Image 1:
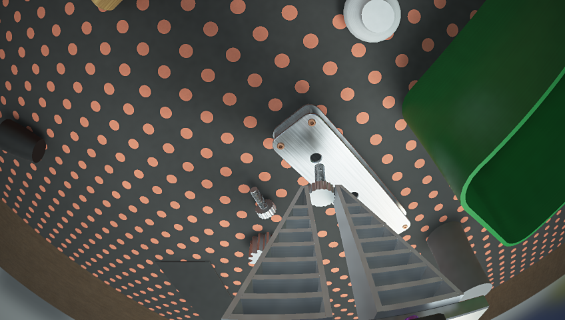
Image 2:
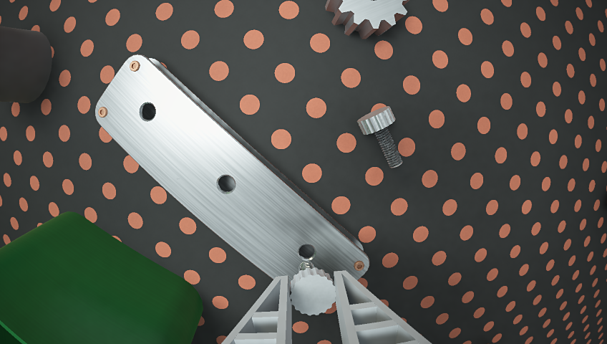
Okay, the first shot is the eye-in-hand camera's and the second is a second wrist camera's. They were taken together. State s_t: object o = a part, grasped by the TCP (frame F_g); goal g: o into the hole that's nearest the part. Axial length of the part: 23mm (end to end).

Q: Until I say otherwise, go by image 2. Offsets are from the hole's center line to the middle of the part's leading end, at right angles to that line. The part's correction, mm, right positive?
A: 1 mm
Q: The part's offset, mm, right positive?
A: -1 mm
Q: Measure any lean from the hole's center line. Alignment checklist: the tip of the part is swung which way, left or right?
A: left
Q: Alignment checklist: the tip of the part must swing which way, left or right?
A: right
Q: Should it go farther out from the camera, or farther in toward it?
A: Farther in toward the camera, 1 mm.
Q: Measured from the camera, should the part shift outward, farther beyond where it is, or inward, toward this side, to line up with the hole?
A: Inward
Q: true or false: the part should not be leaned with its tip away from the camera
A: true
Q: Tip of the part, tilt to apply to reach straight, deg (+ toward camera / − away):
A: 8°
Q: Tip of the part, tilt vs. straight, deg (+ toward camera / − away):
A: -8°
